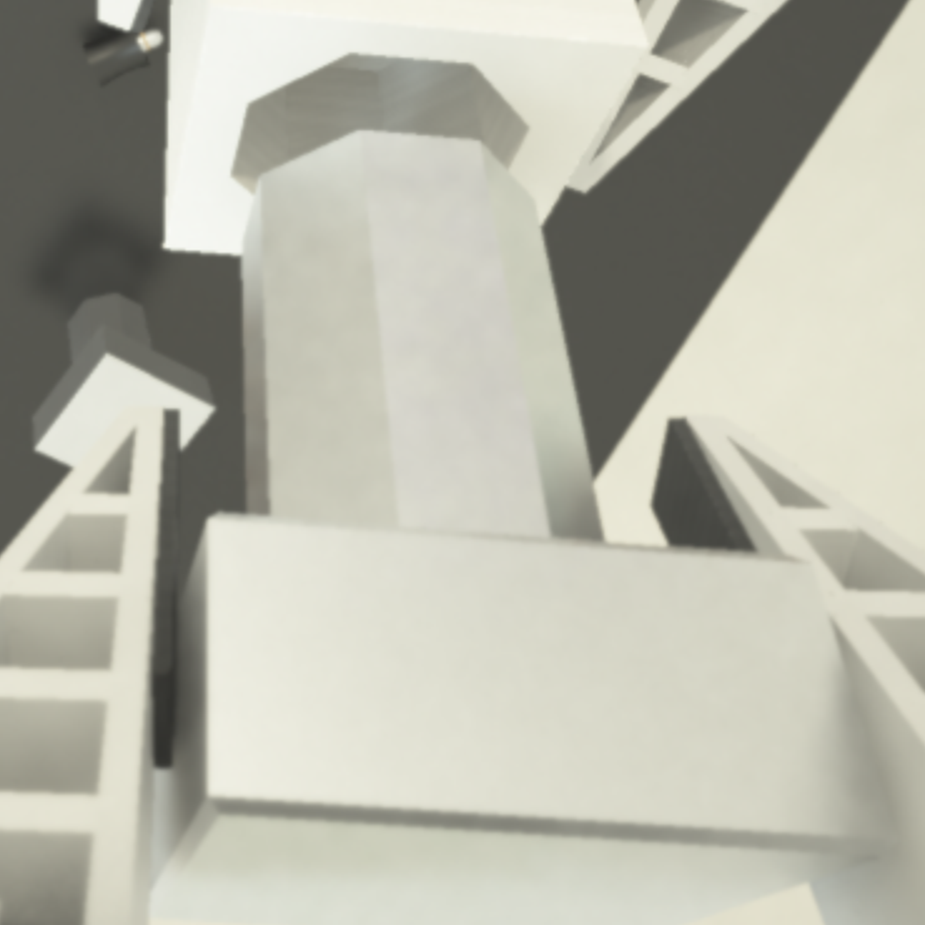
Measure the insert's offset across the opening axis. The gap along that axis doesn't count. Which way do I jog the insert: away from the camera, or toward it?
toward
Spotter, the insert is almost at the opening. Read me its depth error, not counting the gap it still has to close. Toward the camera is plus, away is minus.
-3.5 mm
